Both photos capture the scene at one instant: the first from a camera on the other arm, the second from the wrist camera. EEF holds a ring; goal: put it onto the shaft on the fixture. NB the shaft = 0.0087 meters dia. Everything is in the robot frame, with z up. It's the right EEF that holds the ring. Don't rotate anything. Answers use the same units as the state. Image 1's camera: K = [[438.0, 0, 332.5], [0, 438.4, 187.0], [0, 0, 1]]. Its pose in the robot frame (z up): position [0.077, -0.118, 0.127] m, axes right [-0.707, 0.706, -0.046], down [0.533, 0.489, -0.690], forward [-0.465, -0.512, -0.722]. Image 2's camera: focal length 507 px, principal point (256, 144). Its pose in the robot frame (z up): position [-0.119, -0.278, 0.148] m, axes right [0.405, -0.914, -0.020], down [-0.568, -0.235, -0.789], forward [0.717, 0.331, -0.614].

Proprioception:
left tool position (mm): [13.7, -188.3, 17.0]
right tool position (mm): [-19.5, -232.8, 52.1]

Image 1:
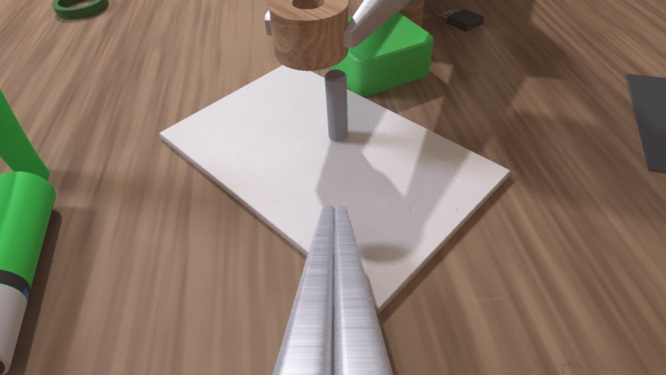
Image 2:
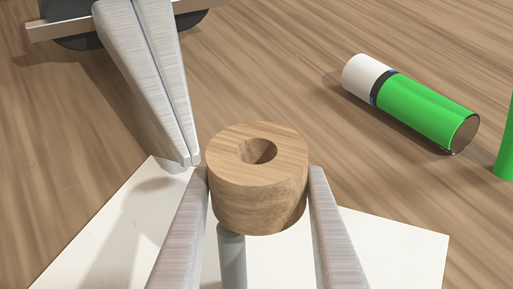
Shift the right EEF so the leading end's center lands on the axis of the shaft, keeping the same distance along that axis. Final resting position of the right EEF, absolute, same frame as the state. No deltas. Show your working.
Now at [-19.5, -232.8, 52.1]
Move by [-4.7, 7.6, 0.0]
x: -19.5 - 4.7 = -24.2
y: -232.8 + 7.6 = -225.2
z: 52.1 + 0.0 = 52.1
So: [-24.2, -225.2, 52.1]
